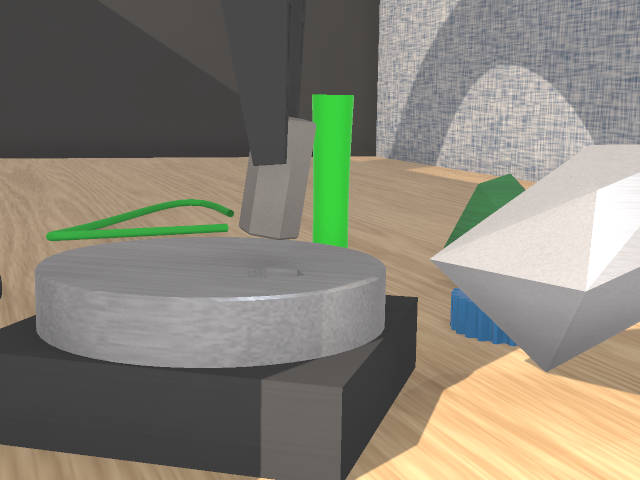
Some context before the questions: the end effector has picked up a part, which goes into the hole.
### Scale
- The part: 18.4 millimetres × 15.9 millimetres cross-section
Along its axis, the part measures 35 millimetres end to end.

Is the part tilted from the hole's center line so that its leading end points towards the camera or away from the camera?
Away

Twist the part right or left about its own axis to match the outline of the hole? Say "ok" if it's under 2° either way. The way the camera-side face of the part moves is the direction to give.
Left

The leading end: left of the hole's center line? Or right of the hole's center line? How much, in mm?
Left, 1.6 mm

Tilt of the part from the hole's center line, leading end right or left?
Left

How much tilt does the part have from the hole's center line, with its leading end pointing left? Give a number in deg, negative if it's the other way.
8

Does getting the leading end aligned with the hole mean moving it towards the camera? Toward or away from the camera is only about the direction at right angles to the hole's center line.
Yes

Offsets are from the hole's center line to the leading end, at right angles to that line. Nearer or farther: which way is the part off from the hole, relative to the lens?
Farther

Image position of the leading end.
(268, 233)

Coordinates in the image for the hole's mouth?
(273, 272)

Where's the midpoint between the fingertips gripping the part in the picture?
(275, 165)

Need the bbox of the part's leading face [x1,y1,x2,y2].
[242, 228, 294, 240]

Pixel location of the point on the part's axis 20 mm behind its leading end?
(278, 168)

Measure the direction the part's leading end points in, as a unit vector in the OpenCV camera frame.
[-0.16, 0.97, 0.18]

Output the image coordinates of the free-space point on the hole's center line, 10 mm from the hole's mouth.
(273, 237)

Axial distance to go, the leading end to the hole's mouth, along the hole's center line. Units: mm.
8.6 mm

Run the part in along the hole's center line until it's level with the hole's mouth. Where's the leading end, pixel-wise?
(267, 261)
